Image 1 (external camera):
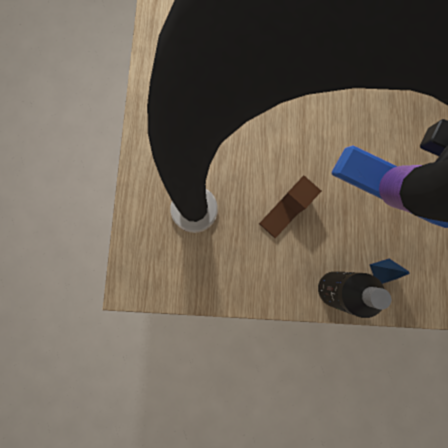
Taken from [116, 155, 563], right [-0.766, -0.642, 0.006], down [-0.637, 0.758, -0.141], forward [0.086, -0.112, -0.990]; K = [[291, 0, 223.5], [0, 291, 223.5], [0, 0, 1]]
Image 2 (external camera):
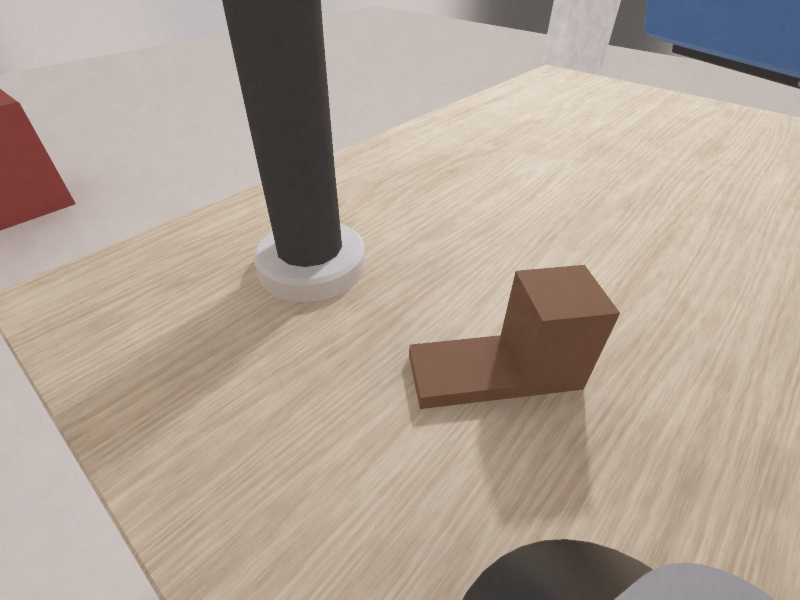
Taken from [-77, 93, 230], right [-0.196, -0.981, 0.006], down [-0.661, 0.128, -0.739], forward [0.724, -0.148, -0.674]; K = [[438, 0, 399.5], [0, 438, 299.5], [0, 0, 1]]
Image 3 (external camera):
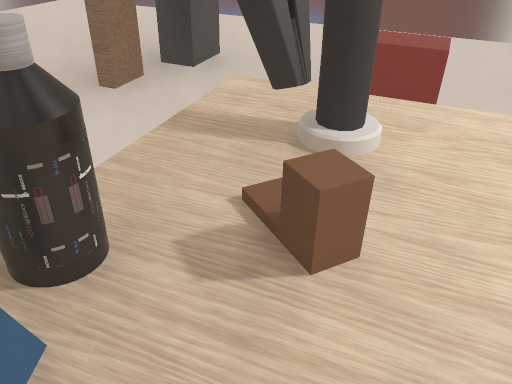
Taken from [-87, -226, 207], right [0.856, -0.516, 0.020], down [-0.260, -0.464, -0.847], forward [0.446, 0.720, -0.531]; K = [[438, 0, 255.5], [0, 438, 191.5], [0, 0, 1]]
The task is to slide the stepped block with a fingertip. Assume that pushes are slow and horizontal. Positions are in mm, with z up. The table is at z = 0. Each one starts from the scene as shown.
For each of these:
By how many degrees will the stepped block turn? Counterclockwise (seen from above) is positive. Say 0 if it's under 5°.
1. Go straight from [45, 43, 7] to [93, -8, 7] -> -36
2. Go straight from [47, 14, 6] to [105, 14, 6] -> -39
